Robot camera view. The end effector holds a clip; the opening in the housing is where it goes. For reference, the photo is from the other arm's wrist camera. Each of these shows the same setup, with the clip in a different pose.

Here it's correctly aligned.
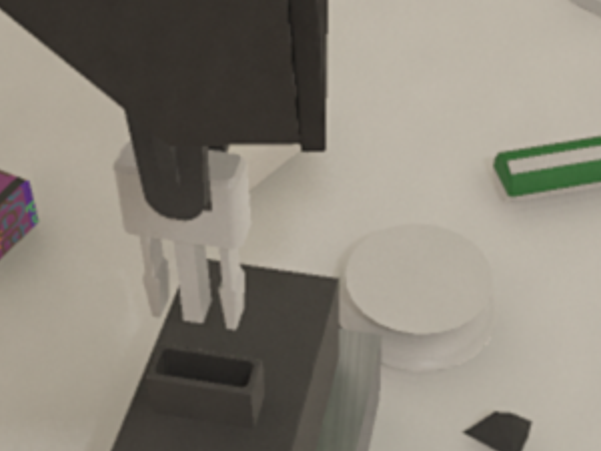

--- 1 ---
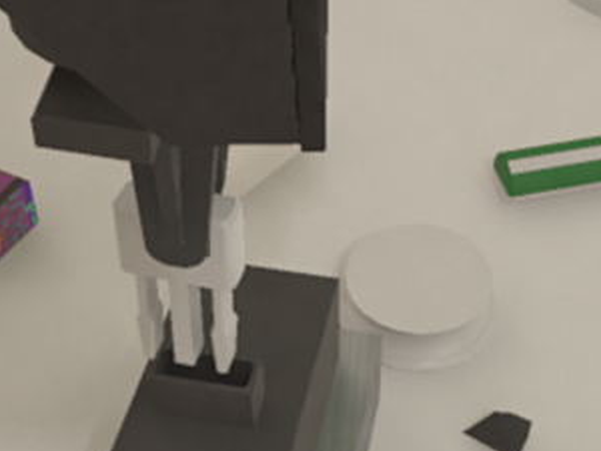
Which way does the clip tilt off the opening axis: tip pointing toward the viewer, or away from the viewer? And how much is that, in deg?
Toward, 3°
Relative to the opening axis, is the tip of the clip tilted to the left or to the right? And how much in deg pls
Left, 2°
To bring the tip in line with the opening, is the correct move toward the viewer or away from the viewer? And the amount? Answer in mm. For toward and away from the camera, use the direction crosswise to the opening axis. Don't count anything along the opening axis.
Away, 3 mm
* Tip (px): [189, 354]
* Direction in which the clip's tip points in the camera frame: [-0.04, 0.80, 0.60]

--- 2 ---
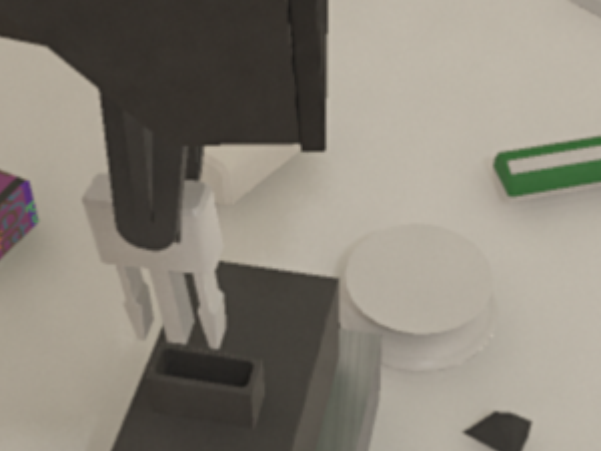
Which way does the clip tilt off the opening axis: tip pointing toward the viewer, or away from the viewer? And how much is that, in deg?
Away, 1°
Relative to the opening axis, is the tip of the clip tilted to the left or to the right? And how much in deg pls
Right, 4°
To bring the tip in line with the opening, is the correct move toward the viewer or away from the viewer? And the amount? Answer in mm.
Toward, 1 mm
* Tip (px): [181, 332]
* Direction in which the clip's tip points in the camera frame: [0.04, 0.74, 0.67]

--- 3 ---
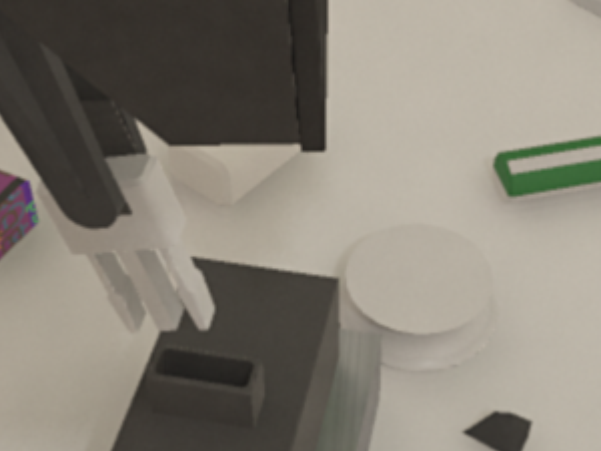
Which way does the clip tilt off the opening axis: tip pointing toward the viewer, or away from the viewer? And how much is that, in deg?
Toward, 6°
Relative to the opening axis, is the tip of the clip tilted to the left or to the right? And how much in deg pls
Right, 14°
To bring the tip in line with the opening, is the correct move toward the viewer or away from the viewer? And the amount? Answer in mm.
Toward, 3 mm
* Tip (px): [172, 320]
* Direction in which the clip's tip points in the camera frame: [0.24, 0.77, 0.60]

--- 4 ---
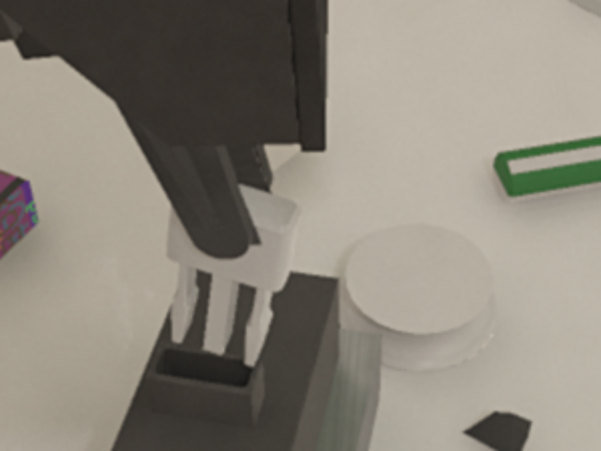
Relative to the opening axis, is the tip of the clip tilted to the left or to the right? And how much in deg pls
Left, 9°
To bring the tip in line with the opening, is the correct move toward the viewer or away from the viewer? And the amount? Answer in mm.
Away, 4 mm
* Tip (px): [217, 342]
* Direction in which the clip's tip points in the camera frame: [-0.18, 0.75, 0.64]

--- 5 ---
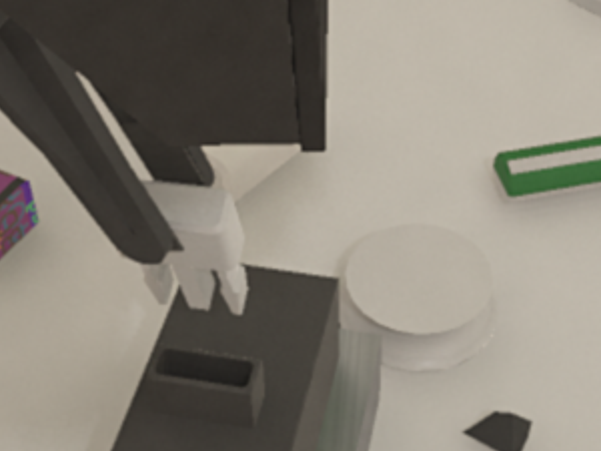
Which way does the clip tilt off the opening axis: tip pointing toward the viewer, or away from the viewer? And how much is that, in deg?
Away, 17°
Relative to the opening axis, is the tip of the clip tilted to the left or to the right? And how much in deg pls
Right, 7°
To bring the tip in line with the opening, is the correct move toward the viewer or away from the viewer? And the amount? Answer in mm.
Toward, 5 mm
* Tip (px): [202, 295]
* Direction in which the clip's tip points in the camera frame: [0.04, 0.52, 0.85]

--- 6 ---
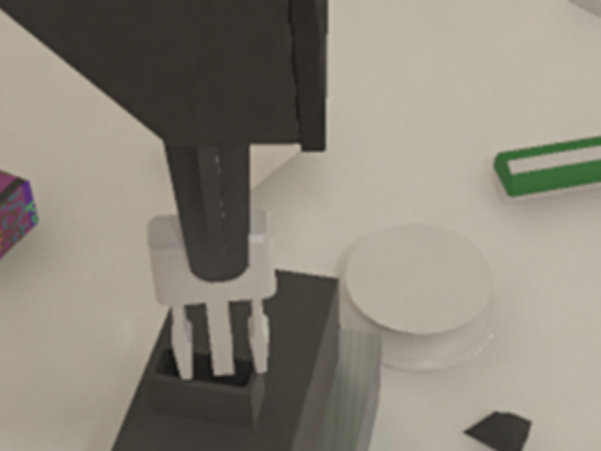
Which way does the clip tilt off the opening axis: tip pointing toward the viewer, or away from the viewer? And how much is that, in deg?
0°
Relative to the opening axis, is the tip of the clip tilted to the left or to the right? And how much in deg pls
0°
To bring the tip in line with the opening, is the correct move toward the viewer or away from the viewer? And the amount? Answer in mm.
Away, 1 mm
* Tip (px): [223, 364]
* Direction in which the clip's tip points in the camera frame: [-0.02, 0.76, 0.65]

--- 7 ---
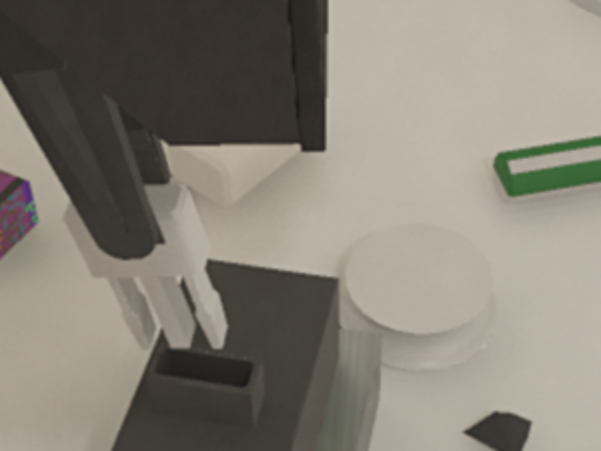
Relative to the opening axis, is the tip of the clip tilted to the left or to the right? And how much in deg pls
Right, 11°
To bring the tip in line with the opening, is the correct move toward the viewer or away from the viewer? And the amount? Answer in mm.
Toward, 2 mm
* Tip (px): [184, 337]
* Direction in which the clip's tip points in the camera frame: [0.16, 0.73, 0.66]
